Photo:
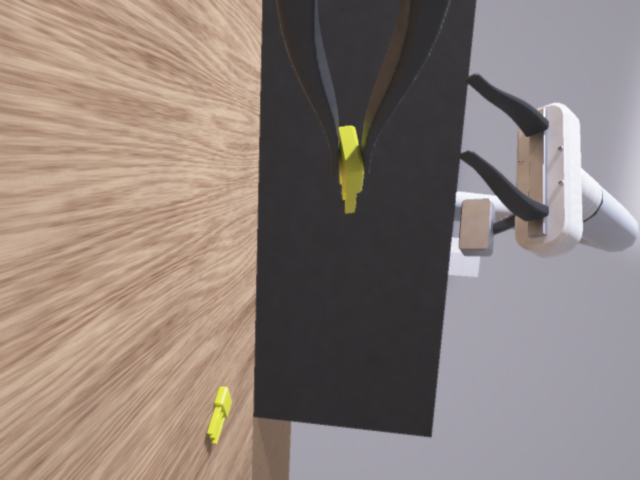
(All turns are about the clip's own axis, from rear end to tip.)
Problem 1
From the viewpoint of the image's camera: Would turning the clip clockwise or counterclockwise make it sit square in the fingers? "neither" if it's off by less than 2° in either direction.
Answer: clockwise
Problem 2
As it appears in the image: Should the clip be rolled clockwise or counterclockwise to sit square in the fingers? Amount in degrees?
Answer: 9° clockwise
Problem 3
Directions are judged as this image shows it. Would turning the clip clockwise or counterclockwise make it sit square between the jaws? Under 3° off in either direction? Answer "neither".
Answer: clockwise
